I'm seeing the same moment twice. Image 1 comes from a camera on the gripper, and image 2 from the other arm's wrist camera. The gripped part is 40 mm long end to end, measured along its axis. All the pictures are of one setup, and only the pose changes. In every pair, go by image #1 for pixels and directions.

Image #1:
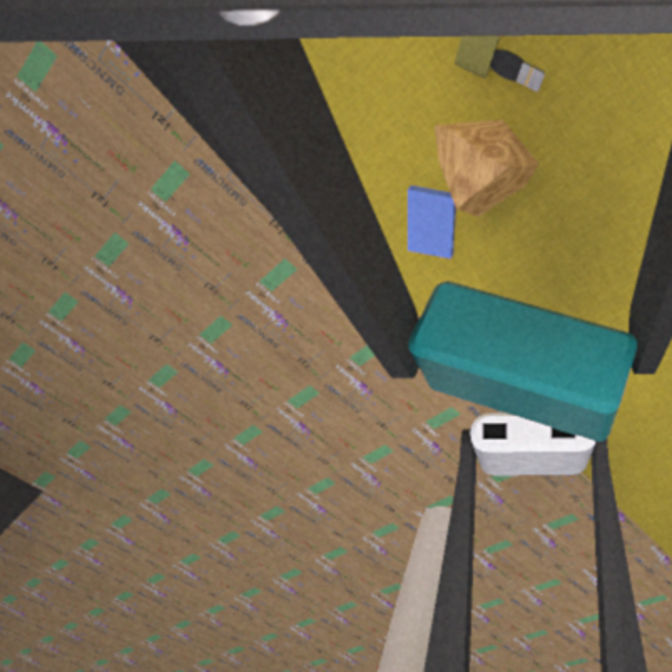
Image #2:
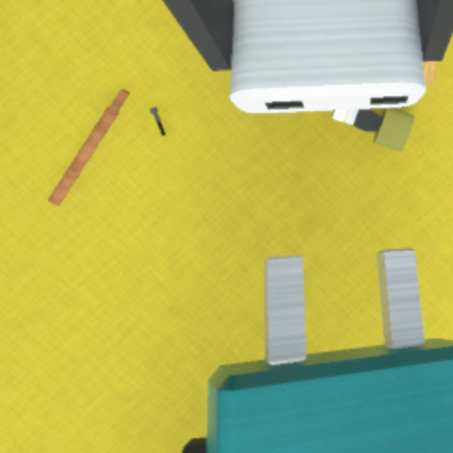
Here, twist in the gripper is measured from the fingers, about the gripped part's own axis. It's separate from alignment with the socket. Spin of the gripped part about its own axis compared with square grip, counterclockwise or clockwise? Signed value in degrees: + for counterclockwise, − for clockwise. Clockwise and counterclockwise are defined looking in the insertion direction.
-19

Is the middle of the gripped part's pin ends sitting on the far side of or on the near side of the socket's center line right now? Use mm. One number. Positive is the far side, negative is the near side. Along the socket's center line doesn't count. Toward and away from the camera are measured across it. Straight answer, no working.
-2

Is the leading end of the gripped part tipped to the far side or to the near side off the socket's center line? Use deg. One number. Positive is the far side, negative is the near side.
0
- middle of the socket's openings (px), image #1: (529, 430)
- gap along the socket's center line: 30 mm

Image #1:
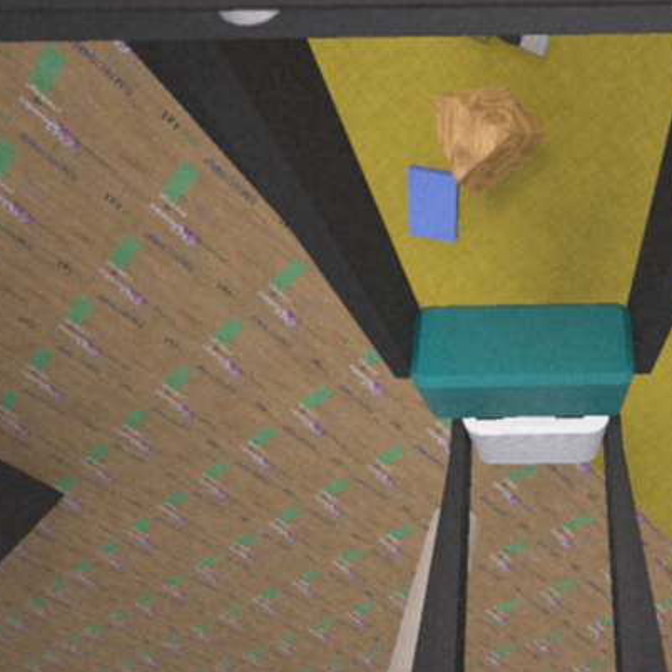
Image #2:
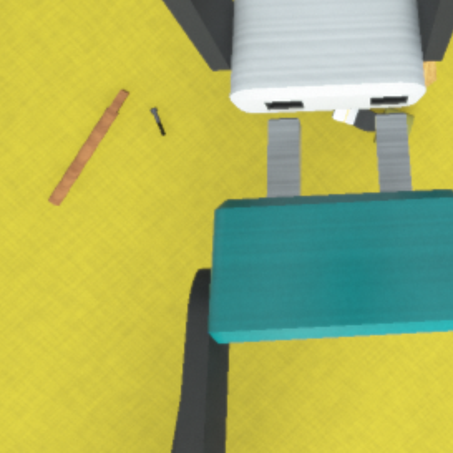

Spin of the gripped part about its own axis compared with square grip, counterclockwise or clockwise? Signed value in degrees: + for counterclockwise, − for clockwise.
0

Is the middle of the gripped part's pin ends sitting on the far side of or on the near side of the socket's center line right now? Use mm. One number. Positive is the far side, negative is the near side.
0

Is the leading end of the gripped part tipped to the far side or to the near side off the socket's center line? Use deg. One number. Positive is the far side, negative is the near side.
0
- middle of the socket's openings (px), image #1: (529, 409)
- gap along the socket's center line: 3 mm

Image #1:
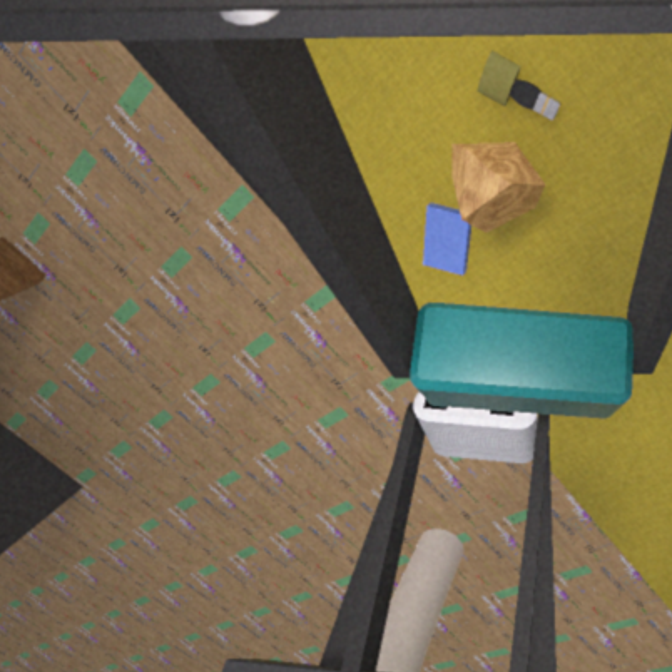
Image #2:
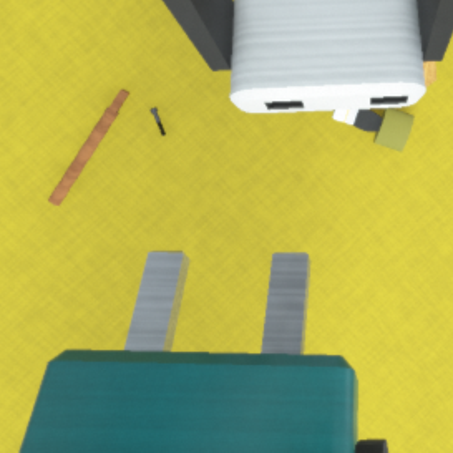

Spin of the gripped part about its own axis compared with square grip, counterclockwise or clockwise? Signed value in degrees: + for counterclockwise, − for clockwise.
-5

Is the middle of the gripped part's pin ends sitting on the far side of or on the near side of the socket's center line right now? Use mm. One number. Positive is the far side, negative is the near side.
-13

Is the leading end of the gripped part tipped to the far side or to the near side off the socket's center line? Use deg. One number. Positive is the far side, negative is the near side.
15
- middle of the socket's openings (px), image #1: (469, 404)
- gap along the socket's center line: 29 mm

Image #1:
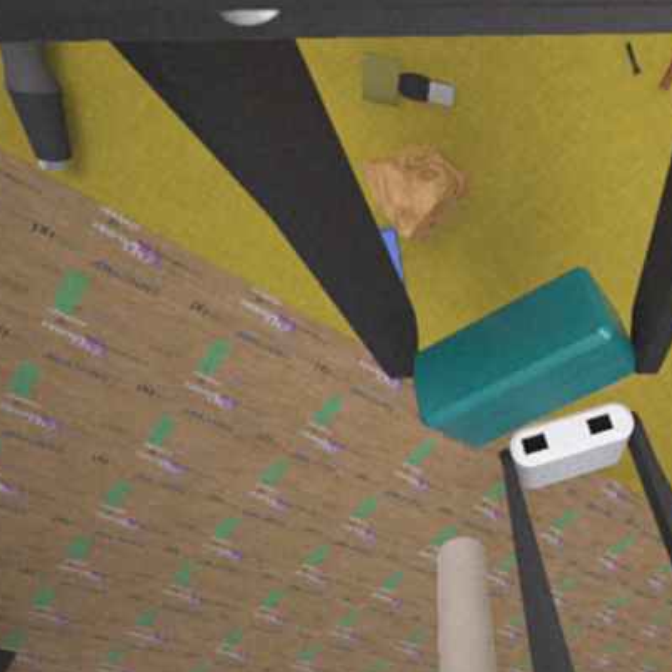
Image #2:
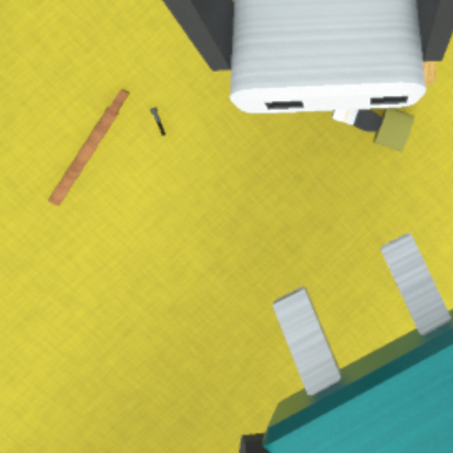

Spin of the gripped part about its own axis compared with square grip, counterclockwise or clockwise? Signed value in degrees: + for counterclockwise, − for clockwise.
17

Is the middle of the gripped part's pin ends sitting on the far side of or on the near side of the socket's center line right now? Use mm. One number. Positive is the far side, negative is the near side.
0

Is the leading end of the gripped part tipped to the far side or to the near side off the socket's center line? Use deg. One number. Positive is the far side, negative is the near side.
5
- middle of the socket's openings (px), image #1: (567, 433)
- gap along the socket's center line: 32 mm
